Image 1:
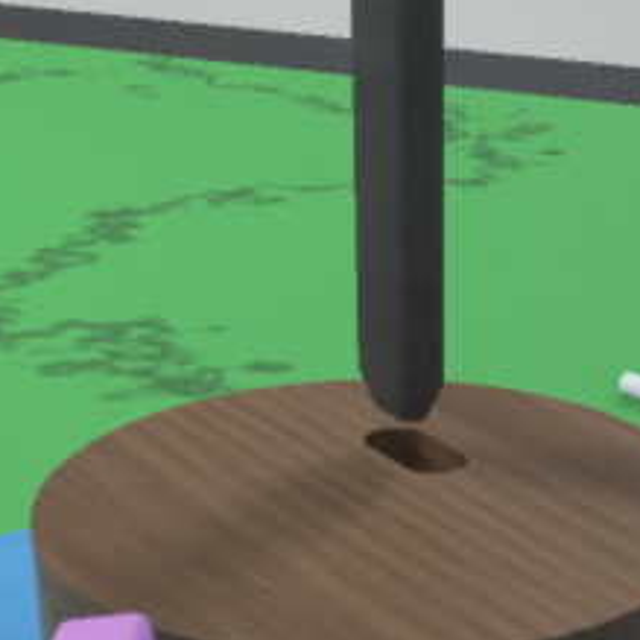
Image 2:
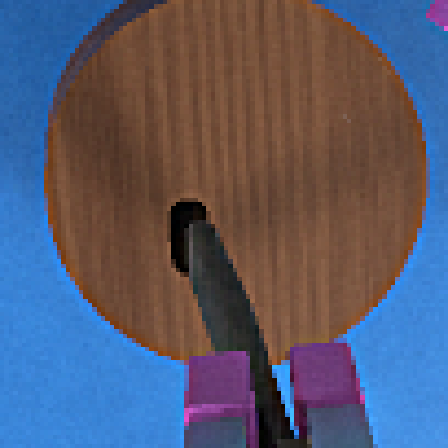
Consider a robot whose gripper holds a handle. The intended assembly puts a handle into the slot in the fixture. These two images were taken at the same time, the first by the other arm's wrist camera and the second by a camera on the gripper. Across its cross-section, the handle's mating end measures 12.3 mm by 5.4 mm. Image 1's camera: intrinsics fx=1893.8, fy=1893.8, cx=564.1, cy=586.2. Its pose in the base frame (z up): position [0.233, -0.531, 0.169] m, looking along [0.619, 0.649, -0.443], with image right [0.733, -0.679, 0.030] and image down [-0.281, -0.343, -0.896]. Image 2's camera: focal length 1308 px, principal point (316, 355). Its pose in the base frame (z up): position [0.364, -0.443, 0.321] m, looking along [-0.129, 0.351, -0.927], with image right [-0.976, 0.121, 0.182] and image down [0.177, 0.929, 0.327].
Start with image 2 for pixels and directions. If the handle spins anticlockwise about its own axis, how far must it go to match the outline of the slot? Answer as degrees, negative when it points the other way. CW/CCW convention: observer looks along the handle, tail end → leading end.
2
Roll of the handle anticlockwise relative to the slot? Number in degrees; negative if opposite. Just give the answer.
-2
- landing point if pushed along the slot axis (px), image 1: (400, 450)
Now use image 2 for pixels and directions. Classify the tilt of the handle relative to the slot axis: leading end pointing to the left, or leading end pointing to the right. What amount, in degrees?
0°
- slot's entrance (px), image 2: (190, 238)
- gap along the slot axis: 4.4 mm
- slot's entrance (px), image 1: (415, 449)
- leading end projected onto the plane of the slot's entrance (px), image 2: (197, 241)
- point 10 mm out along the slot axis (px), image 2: (195, 252)
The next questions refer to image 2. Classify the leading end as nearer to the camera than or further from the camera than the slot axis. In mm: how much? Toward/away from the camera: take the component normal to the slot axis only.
1.1 mm further
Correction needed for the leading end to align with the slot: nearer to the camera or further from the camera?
nearer
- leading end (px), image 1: (400, 411)
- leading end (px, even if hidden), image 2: (200, 247)
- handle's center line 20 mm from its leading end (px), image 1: (398, 227)
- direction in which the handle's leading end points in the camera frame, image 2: [-0.18, -0.33, 0.93]
